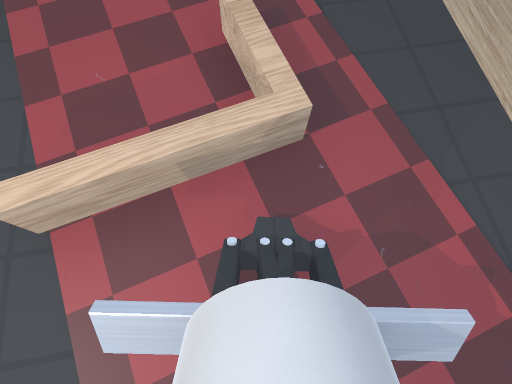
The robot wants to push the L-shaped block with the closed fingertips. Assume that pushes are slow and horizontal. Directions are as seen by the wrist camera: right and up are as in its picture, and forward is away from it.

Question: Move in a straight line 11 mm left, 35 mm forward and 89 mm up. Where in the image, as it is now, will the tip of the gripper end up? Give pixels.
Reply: (253, 84)

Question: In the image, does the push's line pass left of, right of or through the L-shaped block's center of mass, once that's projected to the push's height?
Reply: Right of it

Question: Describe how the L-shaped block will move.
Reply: It slides, and turns counterclockwise by about 25° (seen from above).

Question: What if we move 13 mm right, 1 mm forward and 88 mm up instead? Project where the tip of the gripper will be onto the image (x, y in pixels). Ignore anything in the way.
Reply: (296, 63)
